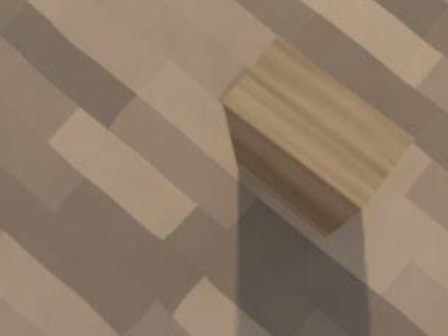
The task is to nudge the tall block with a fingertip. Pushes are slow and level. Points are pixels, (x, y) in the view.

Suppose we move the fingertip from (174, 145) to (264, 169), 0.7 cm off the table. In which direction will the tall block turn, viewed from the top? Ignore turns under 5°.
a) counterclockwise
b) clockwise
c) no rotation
c
